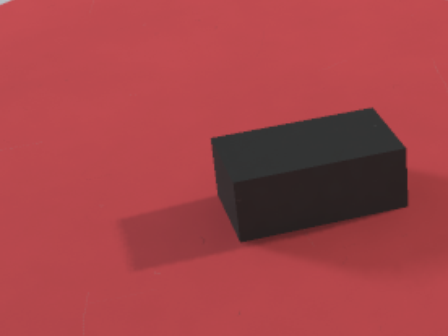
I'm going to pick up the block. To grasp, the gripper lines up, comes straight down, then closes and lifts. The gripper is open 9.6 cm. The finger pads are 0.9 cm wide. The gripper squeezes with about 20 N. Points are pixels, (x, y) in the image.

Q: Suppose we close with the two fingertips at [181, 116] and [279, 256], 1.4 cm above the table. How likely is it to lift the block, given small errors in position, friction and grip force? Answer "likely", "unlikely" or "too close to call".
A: likely
